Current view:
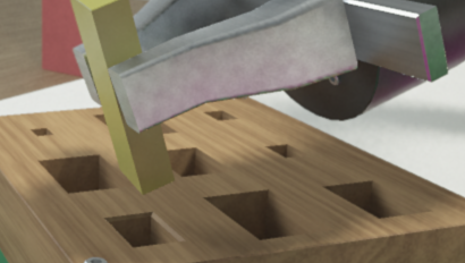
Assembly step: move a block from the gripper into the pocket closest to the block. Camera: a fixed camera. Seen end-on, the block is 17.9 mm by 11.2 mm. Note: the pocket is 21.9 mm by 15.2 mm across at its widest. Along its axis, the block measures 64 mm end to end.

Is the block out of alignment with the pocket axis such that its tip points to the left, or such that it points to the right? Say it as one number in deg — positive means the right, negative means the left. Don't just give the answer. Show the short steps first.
Tip at (147, 175)
50 mm back along its center line: (109, 37)
If it were straight, that would be at (152, 19)
The difference has a component of 41.9 px to the left
At about 3.4 px/mm, that's 41.9 / 3.4 = 12.3 mm
Its upper end leans asin(12.3 / 50) = 14° that way, so its tip points to the right
Answer: +14
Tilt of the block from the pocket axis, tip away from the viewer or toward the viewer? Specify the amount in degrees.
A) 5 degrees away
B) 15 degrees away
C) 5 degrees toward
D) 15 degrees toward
B
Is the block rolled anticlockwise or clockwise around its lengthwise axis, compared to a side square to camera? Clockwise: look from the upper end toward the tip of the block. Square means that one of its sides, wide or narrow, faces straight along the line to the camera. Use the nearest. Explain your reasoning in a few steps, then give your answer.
Across its tip, its midline runs from (131, 182) to (162, 168)
Square to the camera, that would run from (129, 180) to (164, 171)
So it's rolled about 17° anticlockwise
Answer: anticlockwise
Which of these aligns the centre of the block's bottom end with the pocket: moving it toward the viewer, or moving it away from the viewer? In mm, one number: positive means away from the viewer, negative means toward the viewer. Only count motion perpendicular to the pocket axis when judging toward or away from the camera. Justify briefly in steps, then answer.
Tip at (147, 175), pocket at (143, 228)
Gap along the axis ≈ 15.1 mm
Pushed straight in, it lands at (145, 219)
Its miss has a component of 9.4 px away from the viewer
Scale that way ≈ 1.24 px/mm
Offset = 9.4 / 1.24 = 7.6 mm
Answer: -7.6
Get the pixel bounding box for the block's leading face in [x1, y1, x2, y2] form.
[120, 156, 175, 195]
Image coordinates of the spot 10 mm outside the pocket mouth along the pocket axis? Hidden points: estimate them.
(144, 199)
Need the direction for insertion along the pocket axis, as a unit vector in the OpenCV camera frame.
[0.00, 0.96, 0.29]
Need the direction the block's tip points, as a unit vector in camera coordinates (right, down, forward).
[0.28, 0.83, 0.49]
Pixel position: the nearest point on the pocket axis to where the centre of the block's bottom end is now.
(145, 183)
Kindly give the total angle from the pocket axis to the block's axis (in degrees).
21 degrees
